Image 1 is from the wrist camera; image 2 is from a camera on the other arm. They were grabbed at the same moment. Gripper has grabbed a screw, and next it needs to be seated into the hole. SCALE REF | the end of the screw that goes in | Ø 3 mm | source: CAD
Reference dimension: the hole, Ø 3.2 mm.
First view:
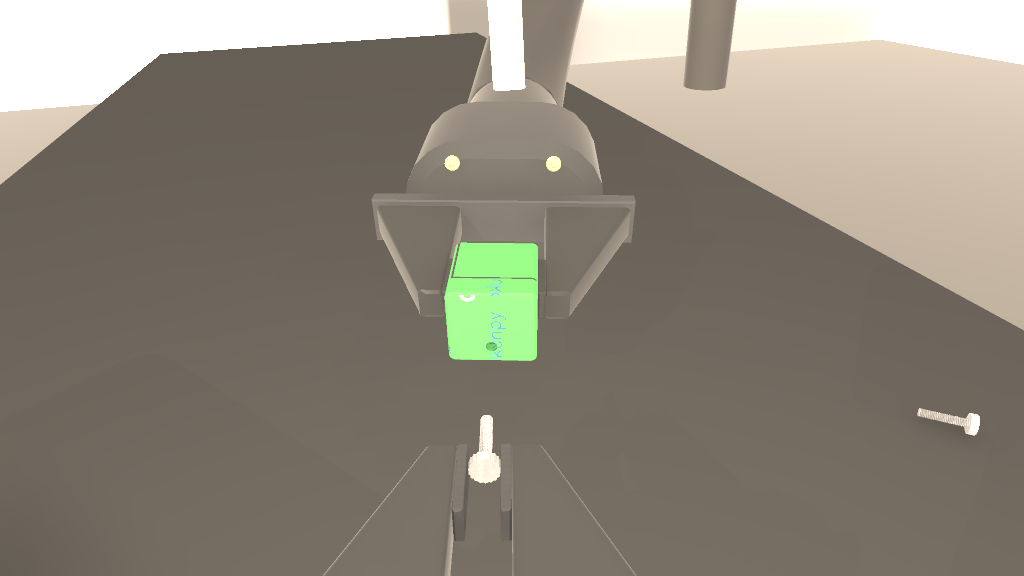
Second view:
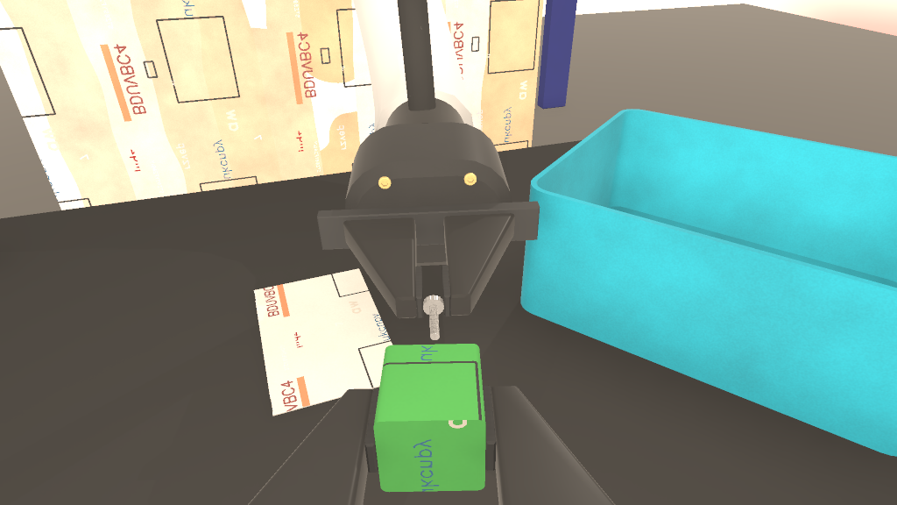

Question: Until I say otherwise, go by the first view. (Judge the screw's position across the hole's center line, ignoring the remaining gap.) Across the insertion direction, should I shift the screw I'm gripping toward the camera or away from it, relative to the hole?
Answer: I should shift it toward the camera.
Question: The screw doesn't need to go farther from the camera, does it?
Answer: No, it doesn't.
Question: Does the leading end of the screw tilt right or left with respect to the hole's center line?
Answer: Left
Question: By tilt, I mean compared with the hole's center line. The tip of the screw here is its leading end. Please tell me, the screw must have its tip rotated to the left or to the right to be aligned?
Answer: To the right.
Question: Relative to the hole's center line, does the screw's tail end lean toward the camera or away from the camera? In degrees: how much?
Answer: 5 degrees toward
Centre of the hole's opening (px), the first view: x=491, y=346
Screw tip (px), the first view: x=486, y=419
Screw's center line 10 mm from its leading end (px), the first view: x=485, y=448
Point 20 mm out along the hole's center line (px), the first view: x=486, y=397
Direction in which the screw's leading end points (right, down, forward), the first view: [-0.01, -0.48, 0.88]
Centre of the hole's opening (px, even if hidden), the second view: x=435, y=393
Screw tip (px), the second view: x=434, y=337
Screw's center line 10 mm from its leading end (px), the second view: x=433, y=316
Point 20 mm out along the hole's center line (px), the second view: x=436, y=347
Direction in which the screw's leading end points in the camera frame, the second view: [0.05, 0.55, -0.83]
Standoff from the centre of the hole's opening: 26.4 mm
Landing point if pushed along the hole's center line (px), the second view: x=433, y=396
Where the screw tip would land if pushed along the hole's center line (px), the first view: x=493, y=349
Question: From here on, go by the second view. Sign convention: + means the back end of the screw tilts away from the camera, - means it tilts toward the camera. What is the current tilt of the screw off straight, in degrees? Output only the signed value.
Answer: -5
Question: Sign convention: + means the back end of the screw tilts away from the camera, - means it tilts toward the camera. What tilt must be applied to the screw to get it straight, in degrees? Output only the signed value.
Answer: +5
